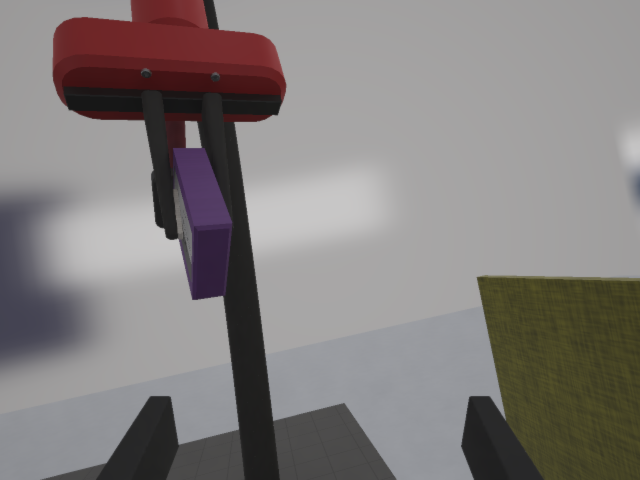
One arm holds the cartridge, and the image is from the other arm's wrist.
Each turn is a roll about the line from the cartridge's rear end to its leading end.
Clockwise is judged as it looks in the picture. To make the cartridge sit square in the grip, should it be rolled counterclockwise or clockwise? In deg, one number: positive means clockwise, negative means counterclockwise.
-1.9

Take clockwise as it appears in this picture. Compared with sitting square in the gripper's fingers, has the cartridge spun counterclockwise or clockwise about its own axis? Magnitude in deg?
Clockwise, 1.9°

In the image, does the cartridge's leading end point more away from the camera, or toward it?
Toward
